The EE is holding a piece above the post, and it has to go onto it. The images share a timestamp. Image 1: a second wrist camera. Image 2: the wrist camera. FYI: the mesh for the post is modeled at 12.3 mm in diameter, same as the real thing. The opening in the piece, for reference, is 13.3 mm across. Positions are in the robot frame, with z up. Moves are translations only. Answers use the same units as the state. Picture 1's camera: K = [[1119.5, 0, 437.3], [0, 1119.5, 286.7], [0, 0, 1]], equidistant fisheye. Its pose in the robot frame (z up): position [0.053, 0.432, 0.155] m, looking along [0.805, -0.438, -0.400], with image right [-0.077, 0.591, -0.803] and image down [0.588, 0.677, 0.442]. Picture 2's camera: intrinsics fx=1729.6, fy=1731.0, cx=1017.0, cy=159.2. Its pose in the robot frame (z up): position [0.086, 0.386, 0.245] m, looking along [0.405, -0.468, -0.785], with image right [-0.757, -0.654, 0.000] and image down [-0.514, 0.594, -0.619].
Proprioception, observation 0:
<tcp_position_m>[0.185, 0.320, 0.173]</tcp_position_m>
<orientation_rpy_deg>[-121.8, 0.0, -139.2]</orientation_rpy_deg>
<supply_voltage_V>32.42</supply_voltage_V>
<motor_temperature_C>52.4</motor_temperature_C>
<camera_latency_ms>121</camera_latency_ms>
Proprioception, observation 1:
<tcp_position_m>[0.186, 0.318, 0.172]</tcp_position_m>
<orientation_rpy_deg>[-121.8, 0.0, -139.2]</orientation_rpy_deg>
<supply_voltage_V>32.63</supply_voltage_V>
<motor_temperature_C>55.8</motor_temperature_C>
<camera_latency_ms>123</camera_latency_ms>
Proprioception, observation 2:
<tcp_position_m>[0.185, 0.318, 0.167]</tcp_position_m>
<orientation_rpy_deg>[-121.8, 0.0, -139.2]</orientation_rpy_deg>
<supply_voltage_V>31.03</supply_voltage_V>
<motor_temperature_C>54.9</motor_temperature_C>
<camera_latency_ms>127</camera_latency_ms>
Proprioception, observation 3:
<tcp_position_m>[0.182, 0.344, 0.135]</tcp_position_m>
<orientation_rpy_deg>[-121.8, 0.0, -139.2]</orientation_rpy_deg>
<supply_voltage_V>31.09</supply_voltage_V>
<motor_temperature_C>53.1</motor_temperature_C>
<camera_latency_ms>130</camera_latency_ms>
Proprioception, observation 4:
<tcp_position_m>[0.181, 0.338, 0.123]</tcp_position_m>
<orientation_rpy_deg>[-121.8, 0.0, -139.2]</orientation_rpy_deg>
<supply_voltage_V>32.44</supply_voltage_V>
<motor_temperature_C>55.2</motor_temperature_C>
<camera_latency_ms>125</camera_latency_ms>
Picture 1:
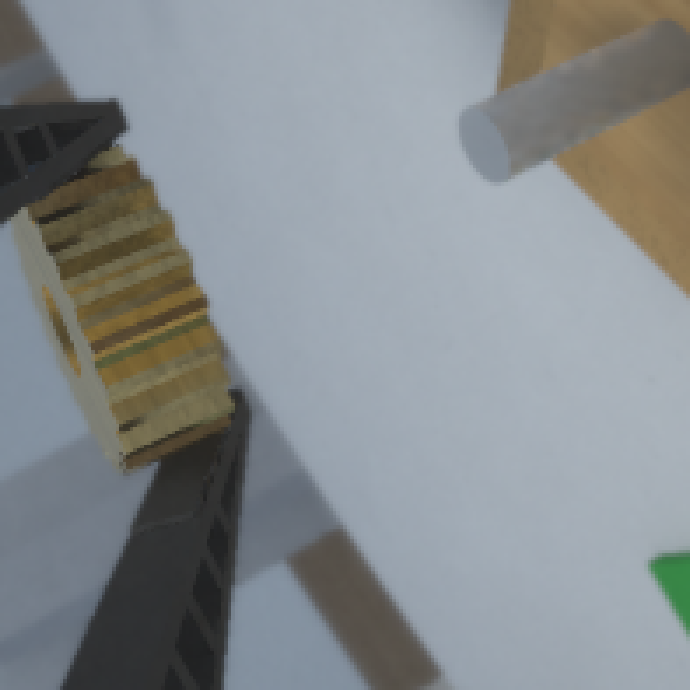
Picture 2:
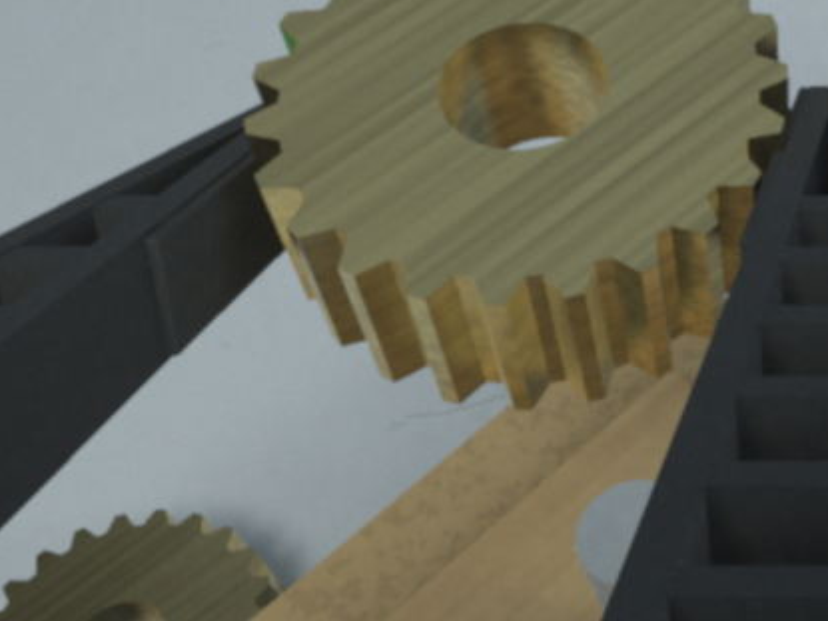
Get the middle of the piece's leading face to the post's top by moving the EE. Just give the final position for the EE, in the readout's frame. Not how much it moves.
[0.177, 0.343, 0.073]

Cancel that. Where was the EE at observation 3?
[0.182, 0.344, 0.135]

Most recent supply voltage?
32.44 V
